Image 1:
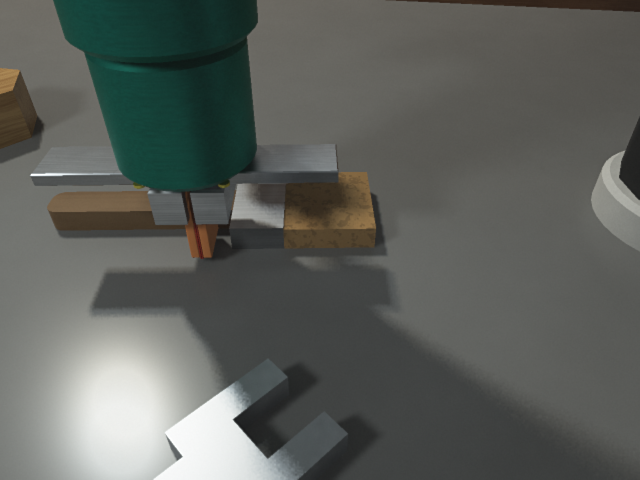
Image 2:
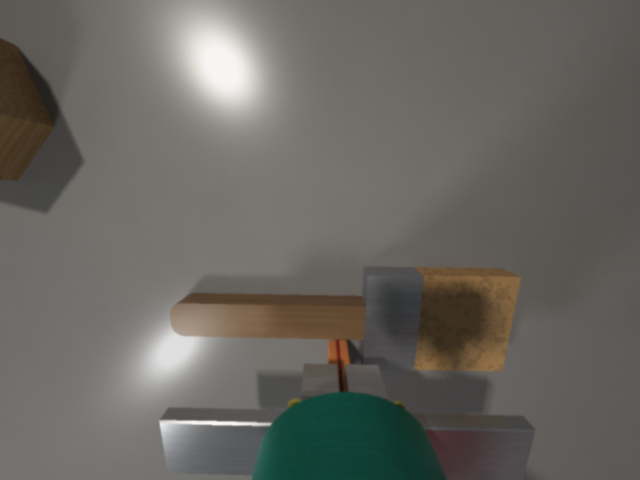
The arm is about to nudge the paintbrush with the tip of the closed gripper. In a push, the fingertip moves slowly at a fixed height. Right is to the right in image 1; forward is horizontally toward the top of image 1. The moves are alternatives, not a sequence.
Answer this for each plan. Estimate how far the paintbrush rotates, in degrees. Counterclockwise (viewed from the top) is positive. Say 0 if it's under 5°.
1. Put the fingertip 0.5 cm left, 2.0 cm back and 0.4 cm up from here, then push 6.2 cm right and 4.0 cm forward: 15
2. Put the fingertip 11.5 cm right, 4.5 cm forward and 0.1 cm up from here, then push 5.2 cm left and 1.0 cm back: 0
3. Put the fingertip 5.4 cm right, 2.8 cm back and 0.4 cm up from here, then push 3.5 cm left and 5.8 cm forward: 11
